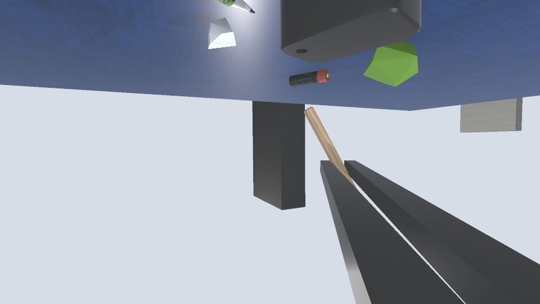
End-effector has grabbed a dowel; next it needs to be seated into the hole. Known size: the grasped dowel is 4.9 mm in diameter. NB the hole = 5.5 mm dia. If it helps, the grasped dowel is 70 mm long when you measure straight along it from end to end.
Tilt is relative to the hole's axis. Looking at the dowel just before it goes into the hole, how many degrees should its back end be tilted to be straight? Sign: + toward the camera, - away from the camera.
+4.2°
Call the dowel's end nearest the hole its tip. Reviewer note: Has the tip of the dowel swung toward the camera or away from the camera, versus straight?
The tip has swung 4.2° toward the camera.
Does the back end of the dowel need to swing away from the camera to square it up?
No
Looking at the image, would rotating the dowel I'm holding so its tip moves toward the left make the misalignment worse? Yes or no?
Yes
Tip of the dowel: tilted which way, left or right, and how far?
27.8° to the left
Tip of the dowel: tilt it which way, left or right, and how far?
27.8° to the right
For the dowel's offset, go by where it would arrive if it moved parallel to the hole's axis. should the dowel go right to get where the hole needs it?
no
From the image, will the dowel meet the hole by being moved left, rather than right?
Yes
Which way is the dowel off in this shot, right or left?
It's off to the right.
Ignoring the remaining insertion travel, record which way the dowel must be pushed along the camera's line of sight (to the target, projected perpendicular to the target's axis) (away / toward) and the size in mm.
Toward, 4 mm
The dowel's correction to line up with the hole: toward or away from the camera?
Toward
